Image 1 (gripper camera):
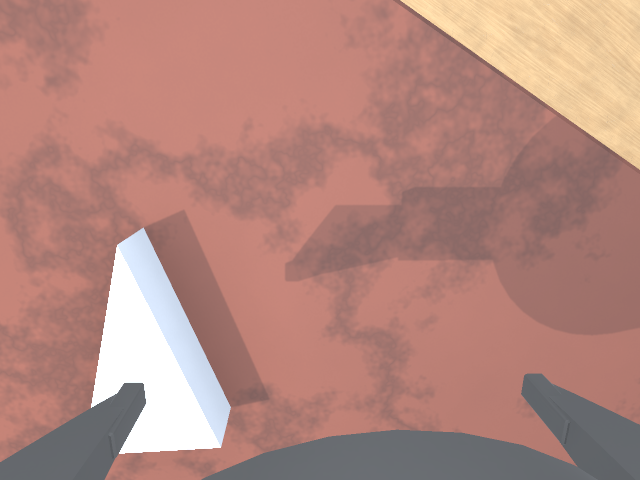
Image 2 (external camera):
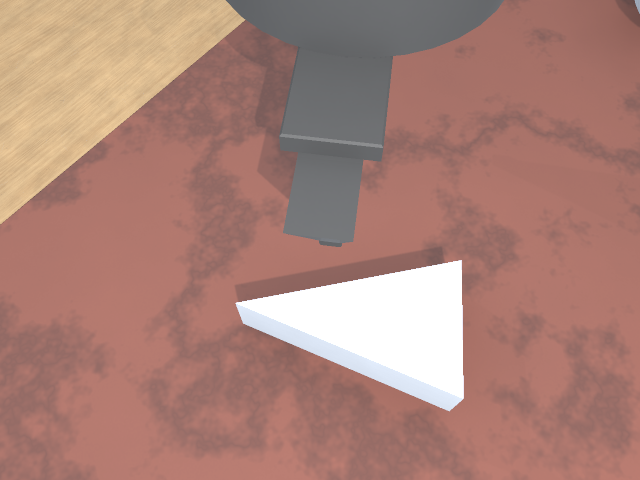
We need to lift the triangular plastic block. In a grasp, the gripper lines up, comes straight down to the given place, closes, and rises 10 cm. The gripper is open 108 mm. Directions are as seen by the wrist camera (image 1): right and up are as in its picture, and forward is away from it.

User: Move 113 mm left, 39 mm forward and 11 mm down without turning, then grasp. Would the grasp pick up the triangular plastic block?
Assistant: No

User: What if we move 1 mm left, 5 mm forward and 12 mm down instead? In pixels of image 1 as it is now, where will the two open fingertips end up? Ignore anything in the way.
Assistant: [150, 426] and [510, 416]

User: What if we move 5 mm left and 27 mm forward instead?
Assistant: [163, 363] and [469, 357]

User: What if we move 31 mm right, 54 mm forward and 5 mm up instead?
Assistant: [276, 333] and [531, 328]

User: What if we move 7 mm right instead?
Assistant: [169, 392] and [544, 384]

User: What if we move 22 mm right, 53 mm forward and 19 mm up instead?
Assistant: [253, 299] and [510, 295]

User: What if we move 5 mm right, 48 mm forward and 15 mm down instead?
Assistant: [209, 386] and [476, 380]
